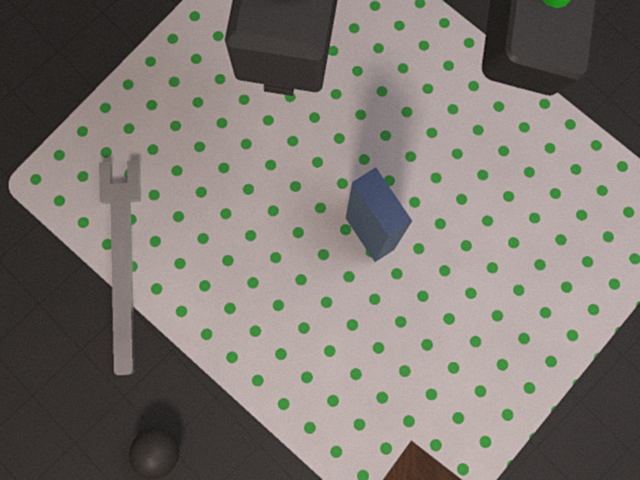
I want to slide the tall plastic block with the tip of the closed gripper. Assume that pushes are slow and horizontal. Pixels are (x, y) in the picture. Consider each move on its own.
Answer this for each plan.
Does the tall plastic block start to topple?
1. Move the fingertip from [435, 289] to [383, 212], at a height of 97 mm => Yes
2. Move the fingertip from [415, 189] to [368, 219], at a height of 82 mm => Yes
